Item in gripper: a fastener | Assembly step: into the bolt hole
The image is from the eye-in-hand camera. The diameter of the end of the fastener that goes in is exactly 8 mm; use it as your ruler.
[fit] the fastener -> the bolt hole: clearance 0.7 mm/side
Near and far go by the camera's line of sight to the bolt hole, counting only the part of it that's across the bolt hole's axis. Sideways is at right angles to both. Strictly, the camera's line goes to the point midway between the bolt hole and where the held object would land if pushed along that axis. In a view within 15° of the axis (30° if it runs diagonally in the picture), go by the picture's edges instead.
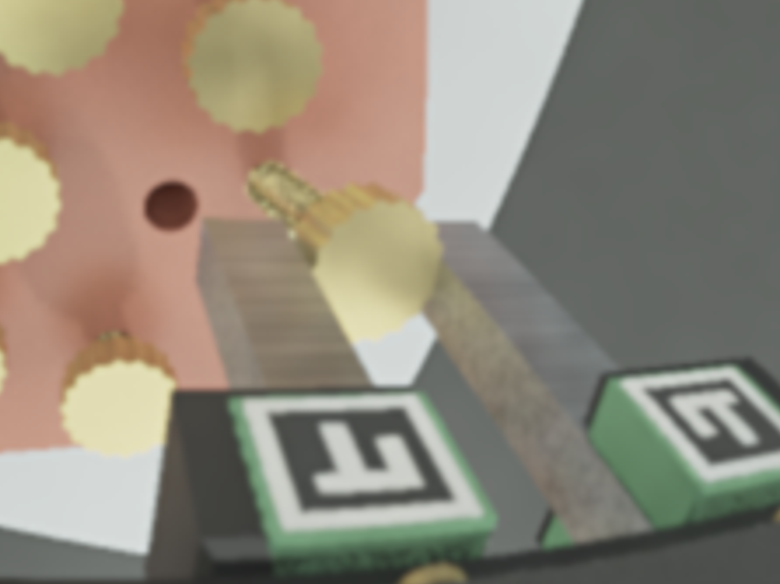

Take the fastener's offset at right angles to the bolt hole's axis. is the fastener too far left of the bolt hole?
no

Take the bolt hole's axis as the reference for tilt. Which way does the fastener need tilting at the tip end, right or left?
Right

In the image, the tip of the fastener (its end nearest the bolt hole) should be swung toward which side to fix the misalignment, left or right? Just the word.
right

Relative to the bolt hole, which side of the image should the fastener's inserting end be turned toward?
Right
